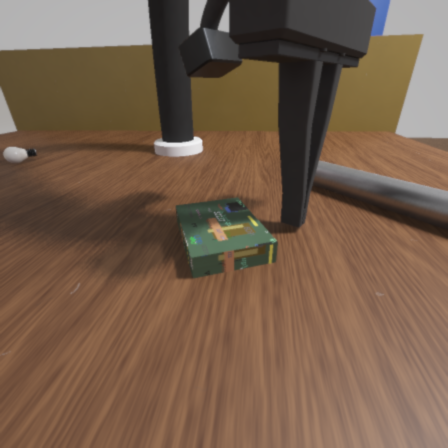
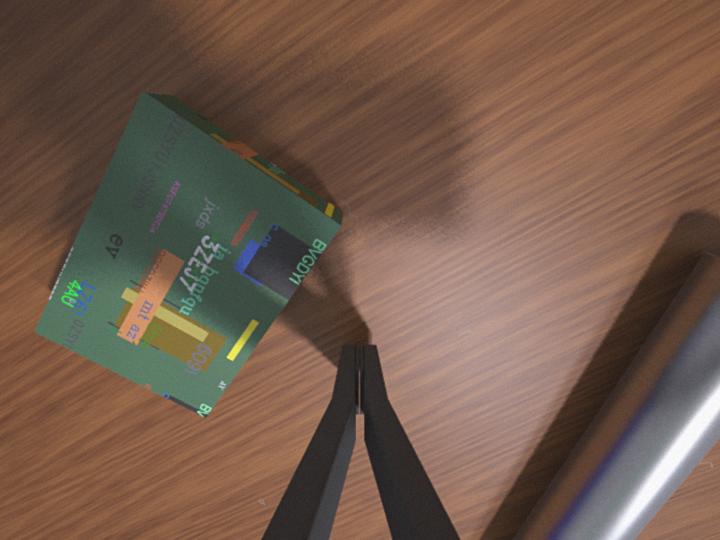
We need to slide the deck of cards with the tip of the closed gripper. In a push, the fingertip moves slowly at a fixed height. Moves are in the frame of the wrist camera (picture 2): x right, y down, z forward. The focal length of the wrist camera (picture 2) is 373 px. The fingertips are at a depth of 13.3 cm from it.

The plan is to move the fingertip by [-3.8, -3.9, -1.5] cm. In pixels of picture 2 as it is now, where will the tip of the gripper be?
[238, 254]

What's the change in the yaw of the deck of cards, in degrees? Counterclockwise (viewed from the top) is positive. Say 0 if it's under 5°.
26
